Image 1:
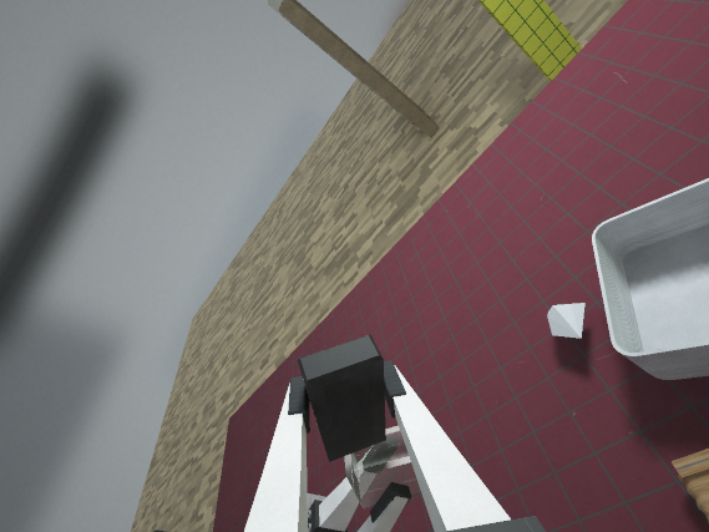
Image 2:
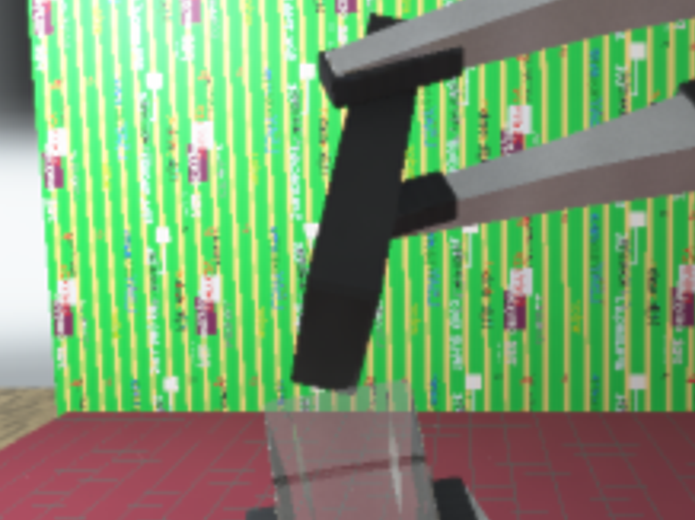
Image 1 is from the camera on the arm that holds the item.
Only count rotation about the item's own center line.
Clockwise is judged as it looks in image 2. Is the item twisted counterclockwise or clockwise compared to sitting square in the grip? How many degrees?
Clockwise, 11°
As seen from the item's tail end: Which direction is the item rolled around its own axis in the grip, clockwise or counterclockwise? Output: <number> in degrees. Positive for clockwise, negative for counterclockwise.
-11
